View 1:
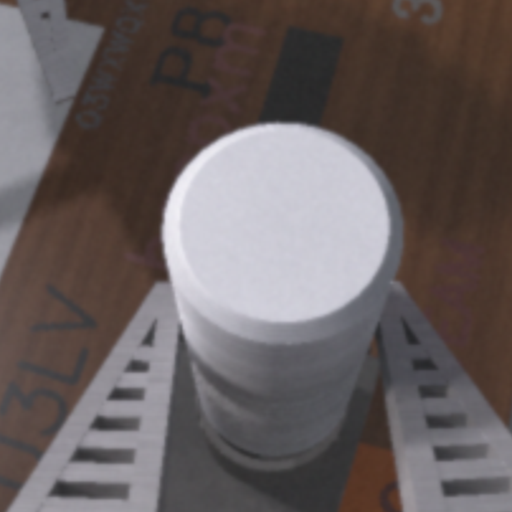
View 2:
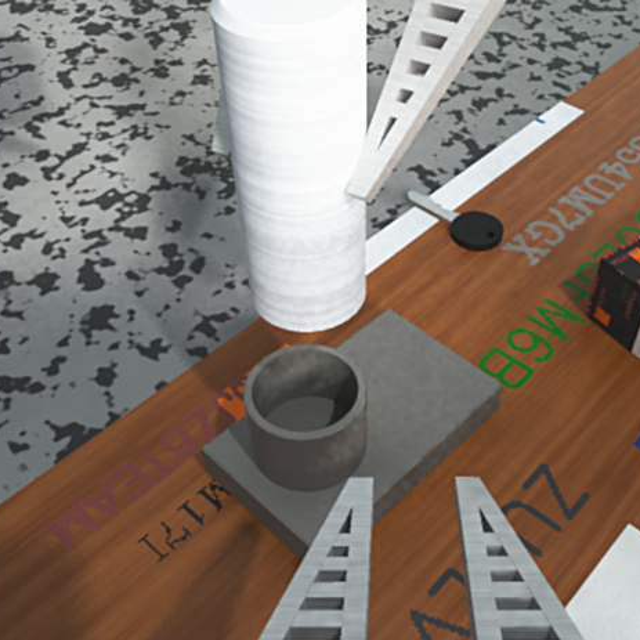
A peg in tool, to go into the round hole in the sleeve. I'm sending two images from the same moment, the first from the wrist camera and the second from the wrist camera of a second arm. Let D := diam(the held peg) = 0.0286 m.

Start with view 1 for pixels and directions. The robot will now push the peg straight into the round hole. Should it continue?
Not yet. Move the peg 5.1 mm up in the image. Then push it straight in.
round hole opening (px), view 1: [272, 396]
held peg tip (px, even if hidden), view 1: [274, 383]
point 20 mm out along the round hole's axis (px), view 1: [273, 373]
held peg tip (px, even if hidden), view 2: [308, 295]
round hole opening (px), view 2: [305, 388]
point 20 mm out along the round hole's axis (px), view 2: [301, 339]
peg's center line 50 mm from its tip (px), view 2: [296, 122]
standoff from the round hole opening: 31.3 mm
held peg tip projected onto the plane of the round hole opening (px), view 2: [314, 376]
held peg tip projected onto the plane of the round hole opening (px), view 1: [272, 418]
